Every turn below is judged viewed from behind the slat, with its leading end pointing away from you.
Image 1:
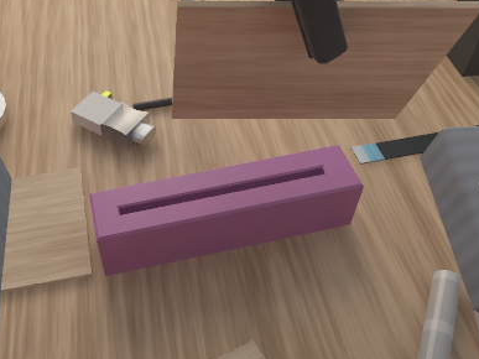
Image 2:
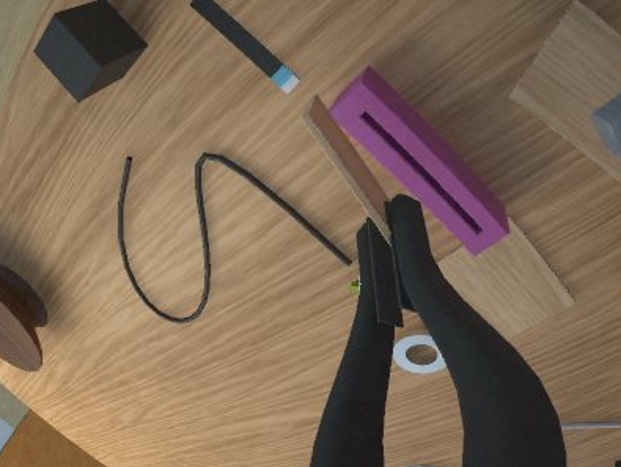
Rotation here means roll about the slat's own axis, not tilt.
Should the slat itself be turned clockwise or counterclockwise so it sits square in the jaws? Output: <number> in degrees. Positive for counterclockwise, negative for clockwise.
18
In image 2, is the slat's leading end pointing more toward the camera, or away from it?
Away
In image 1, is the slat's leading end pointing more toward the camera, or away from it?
Away
